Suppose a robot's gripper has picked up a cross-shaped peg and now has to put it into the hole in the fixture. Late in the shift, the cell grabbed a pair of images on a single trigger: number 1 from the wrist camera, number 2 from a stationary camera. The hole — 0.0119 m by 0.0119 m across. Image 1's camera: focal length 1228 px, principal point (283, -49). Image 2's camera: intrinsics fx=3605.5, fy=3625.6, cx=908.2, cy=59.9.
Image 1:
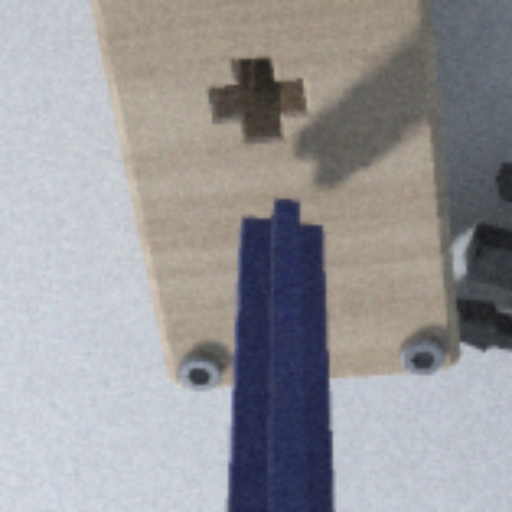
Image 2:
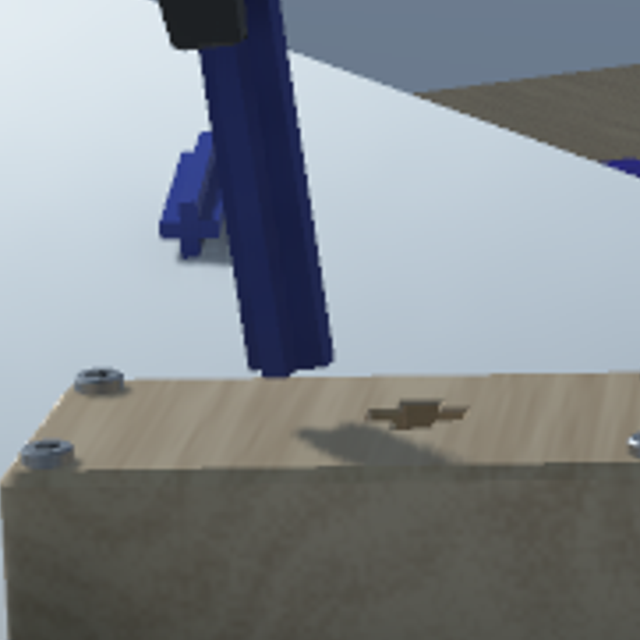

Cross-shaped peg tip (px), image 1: (281, 230)
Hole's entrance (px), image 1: (259, 100)
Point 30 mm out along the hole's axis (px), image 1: (244, 244)
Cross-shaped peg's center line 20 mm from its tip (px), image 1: (281, 350)
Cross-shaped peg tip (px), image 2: (291, 365)
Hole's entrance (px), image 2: (417, 414)
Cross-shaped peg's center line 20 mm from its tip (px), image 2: (268, 212)
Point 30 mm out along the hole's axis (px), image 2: (408, 182)
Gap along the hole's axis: 7.0 mm
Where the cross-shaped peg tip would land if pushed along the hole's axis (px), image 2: (294, 418)
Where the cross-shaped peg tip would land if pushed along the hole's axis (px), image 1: (283, 198)
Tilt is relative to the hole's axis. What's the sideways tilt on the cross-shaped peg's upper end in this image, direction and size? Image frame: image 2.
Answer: Left, 6°
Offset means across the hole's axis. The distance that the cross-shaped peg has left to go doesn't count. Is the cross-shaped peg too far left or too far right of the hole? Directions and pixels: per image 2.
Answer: left
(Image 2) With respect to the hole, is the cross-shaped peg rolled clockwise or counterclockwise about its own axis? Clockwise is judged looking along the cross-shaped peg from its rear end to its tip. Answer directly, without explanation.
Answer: Clockwise
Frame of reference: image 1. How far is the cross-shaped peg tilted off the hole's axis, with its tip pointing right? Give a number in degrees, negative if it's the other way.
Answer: -2
